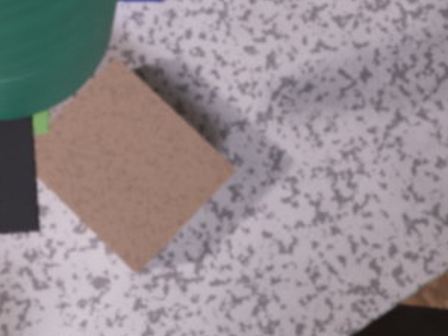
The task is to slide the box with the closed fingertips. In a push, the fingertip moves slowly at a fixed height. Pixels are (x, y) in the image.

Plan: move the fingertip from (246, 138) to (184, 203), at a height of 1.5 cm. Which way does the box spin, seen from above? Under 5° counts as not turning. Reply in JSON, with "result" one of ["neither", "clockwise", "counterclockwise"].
{"result": "clockwise"}
